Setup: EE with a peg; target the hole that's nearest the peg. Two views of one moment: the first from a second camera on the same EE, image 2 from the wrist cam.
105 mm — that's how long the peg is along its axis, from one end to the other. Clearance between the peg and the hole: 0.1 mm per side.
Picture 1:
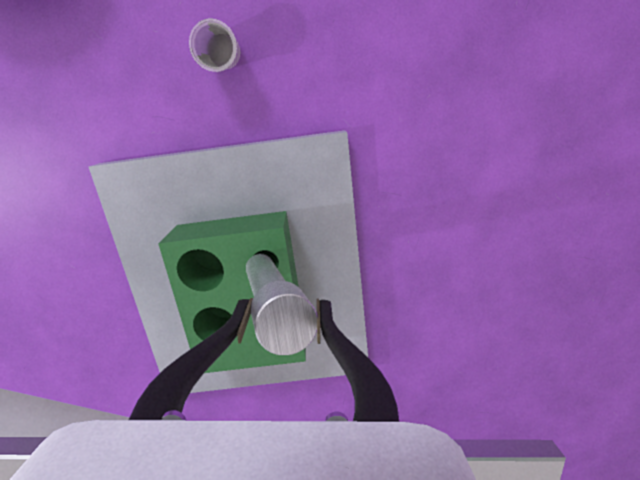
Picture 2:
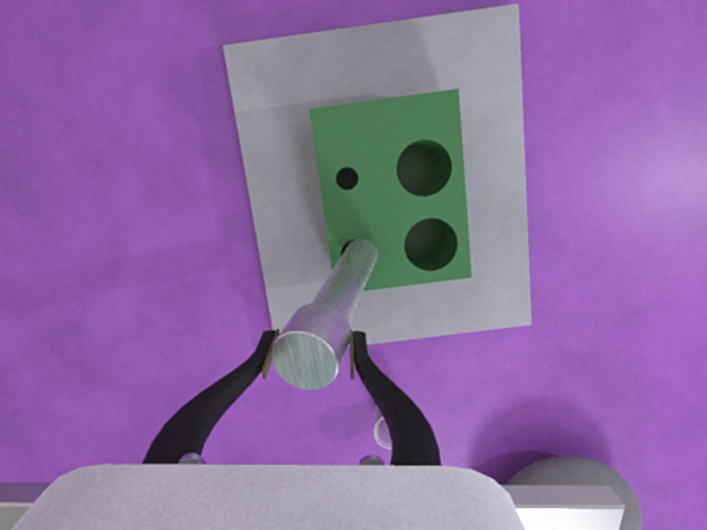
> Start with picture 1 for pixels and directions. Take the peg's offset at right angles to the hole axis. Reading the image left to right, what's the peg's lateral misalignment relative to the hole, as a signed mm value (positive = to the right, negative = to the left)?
-3 mm

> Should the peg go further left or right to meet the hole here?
right

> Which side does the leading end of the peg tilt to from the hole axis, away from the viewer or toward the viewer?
Away

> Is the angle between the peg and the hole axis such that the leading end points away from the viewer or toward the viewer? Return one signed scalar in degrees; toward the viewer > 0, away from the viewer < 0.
-15

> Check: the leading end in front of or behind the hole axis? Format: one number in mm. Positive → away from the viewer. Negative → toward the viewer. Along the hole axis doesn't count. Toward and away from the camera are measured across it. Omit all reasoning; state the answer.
2

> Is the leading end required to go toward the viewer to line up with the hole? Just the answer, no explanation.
Yes

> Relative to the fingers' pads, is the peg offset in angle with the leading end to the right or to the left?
Left

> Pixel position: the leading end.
(259, 267)

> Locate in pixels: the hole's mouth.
(265, 262)

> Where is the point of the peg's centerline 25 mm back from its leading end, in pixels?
(264, 276)

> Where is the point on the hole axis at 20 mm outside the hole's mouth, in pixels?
(261, 276)

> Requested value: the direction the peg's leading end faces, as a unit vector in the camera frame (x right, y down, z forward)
[-0.24, -0.16, 0.96]

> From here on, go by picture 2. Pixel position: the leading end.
(362, 253)

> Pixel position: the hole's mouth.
(356, 254)

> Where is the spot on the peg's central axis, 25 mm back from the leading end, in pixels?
(352, 270)

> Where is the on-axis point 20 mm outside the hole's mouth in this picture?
(357, 260)

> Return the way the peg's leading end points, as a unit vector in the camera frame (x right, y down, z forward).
[0.22, -0.40, 0.89]

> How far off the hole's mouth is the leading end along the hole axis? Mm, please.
5 mm

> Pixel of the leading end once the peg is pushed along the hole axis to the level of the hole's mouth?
(361, 251)

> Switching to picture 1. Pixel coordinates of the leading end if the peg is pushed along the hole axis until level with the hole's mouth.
(260, 264)

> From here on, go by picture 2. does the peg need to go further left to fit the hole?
yes
